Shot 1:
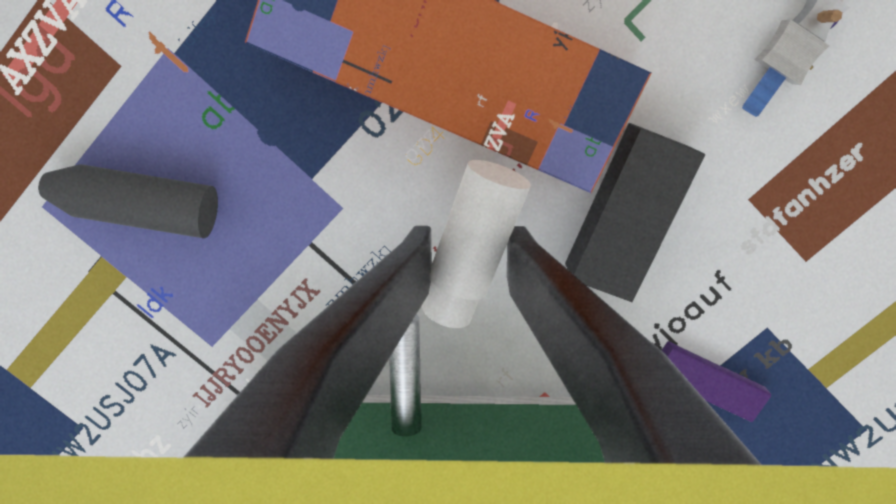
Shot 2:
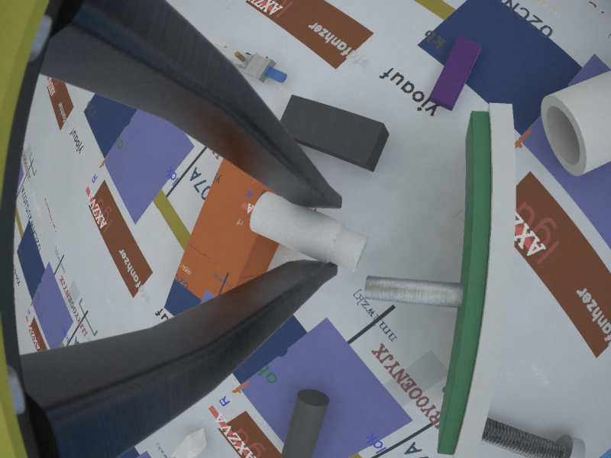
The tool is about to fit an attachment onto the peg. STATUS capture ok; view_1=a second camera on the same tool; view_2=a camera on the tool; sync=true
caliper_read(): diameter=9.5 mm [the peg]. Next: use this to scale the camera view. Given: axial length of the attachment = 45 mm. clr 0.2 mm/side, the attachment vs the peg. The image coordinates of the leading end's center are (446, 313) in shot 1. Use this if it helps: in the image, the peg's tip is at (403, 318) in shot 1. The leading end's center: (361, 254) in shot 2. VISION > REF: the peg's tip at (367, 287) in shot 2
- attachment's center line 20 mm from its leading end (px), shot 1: (468, 255)
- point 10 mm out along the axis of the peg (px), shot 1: (402, 287)
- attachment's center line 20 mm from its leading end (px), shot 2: (315, 234)
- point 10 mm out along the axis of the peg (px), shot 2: (342, 284)
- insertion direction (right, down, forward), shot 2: [0.93, 0.06, -0.37]
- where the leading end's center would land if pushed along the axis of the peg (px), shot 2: (368, 255)
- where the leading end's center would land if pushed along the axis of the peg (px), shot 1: (446, 321)
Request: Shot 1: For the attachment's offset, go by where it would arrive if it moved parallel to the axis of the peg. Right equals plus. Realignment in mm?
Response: -13 mm
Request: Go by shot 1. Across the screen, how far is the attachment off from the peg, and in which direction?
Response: 13 mm to the right
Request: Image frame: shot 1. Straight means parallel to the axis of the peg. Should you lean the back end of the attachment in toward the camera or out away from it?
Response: away
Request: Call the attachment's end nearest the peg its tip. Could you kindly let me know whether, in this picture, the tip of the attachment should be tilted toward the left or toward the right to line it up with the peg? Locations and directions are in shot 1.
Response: The tip should be tilted toward the right.
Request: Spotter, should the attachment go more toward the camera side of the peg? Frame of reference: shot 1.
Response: No
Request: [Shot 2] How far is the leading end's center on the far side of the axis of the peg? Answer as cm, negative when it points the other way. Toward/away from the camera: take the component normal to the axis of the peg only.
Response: -0.4
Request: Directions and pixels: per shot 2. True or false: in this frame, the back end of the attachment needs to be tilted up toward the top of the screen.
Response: False
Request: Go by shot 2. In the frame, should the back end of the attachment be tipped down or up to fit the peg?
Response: down
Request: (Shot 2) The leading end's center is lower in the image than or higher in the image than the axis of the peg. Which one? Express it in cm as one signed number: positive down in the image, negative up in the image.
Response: -1.3
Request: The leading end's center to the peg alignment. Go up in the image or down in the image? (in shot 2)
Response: down
